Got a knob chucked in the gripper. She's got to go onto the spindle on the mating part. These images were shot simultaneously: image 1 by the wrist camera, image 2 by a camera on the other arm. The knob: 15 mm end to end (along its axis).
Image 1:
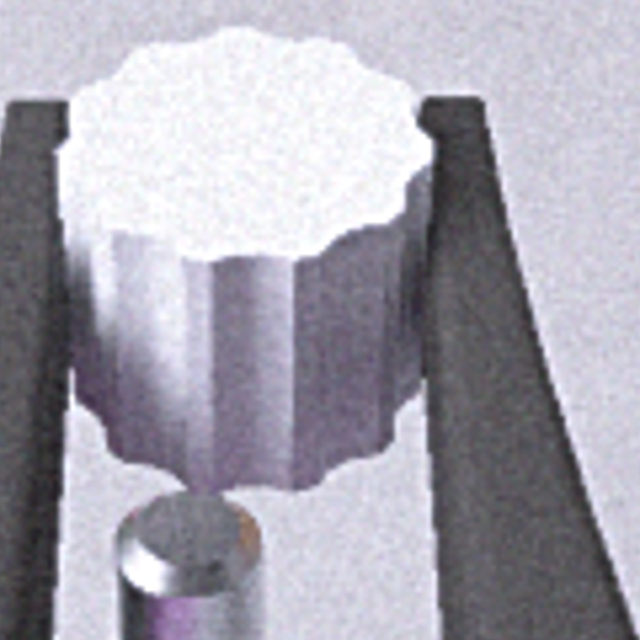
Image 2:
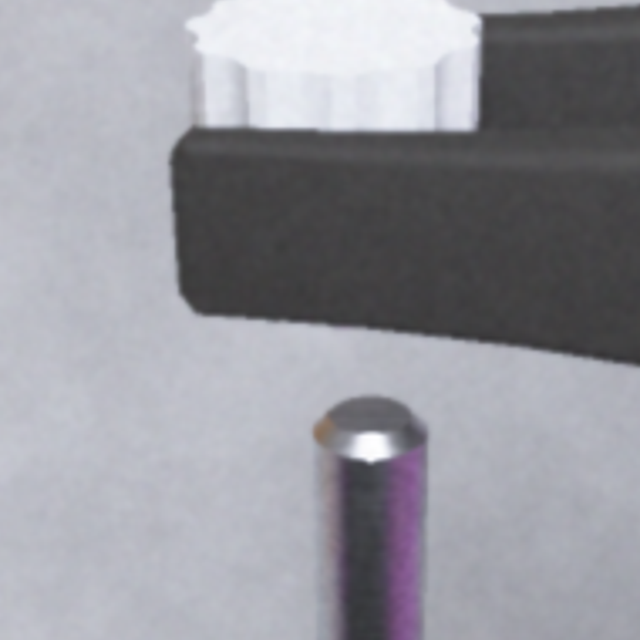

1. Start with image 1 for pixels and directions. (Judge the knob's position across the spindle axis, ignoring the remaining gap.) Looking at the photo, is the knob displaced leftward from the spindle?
No
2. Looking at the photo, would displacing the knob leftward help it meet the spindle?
Yes
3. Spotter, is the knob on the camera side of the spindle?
No
